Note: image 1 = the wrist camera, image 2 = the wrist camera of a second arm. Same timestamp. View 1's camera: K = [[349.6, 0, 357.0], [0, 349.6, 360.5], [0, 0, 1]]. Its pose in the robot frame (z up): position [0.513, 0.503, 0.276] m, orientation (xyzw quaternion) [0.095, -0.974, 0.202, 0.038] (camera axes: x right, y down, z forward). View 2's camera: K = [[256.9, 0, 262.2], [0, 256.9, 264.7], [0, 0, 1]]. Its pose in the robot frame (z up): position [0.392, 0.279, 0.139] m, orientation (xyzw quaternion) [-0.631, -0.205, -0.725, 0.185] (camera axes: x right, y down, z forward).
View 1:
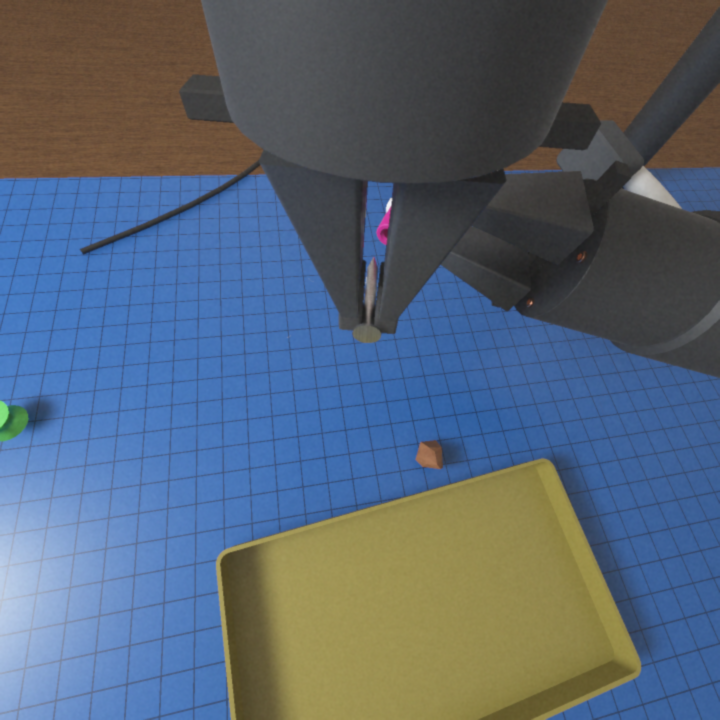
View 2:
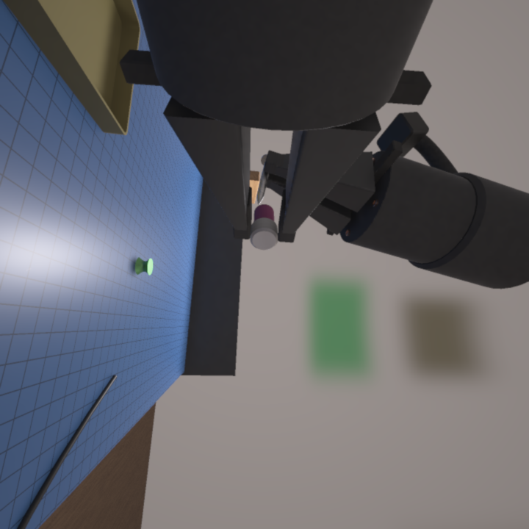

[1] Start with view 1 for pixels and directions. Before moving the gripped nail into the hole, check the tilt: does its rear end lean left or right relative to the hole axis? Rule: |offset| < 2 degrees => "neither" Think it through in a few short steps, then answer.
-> Leading end at (373, 257)
30 mm back along its center line: (369, 309)
If it were straight, that would be at (346, 308)
The difference has a component of 20.1 px right
At about 2.51 px/mm, that's 20.1 / 2.51 = 8.0 mm
Its rear end leans asin(8.0 / 30) = 15° that way, so its leading end points left
Answer: right
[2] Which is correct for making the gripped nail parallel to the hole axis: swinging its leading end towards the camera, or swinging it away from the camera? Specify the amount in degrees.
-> towards, 10 degrees
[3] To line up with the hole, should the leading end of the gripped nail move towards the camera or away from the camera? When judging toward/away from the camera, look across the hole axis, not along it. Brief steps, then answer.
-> View 1: leading end at (373, 257), hole at (388, 236)
View 2: leading end at (258, 204), hole at (264, 212)
Let g be the gap along the axis, d the offset away from view 1's camera, and s the offset to the right in view 1
s ≈ -1.4 mm
In view 1 it looks 10.9 mm out along the axis: 0.7 g + 0.71 d = 10.9
In view 2 it looks -3.6 mm across the axis (right is positive): -1.0 d - 0.03 s = -3.6
Solving: g = 11.9 mm, d = 3.6 mm
Answer: towards
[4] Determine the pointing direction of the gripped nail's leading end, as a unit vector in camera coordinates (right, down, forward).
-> [0.09, -0.84, 0.54]
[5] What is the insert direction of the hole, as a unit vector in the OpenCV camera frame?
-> [0.39, -0.81, 0.44]
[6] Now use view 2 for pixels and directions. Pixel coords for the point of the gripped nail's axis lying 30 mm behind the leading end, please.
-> (265, 172)
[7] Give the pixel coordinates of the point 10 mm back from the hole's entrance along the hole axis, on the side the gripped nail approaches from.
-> (264, 203)
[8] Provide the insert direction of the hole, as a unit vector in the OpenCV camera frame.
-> [0.00, 0.70, -0.72]
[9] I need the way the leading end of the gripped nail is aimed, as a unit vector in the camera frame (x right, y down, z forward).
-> [-0.16, 0.86, -0.49]
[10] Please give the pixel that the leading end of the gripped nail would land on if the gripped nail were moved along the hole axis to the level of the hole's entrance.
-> (258, 214)
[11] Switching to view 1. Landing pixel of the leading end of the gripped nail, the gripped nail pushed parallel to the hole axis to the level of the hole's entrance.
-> (383, 240)
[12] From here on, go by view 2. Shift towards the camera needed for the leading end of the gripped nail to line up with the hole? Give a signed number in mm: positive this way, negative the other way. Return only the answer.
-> 1.6
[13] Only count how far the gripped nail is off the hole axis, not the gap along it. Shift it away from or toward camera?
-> Toward
